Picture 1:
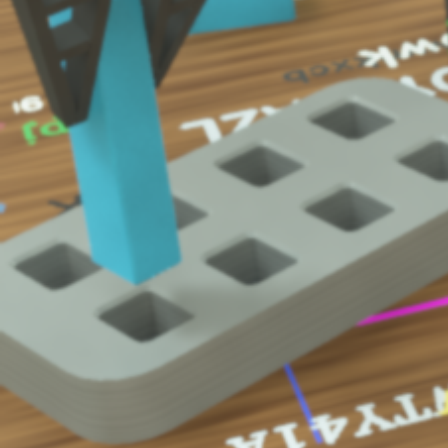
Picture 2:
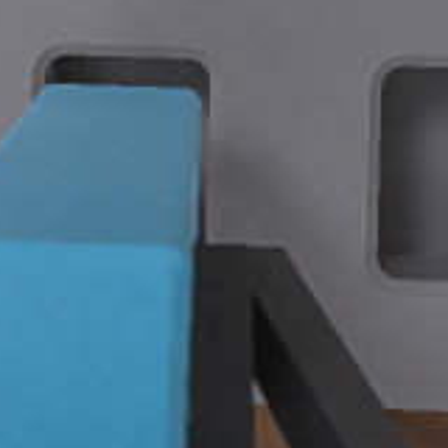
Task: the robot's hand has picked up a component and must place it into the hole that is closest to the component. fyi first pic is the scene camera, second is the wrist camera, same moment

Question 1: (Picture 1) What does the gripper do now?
It's lined up and straight, so guide it straight in.
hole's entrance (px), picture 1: [145, 312]
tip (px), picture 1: [137, 263]
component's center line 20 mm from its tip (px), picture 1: [122, 170]
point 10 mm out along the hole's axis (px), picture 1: [138, 268]
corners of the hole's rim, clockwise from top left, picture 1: [94, 312], [147, 285], [197, 313], [143, 341]
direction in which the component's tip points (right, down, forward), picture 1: [0.06, 0.90, 0.43]
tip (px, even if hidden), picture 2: [117, 191]
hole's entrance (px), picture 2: [124, 165]
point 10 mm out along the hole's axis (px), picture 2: [118, 186]
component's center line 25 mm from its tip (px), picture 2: [94, 264]
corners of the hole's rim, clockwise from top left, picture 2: [44, 55], [211, 60], [204, 276], [36, 270]
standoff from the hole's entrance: 0.0112 m
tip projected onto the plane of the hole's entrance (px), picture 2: [124, 167]
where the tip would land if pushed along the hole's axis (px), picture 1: [146, 313]
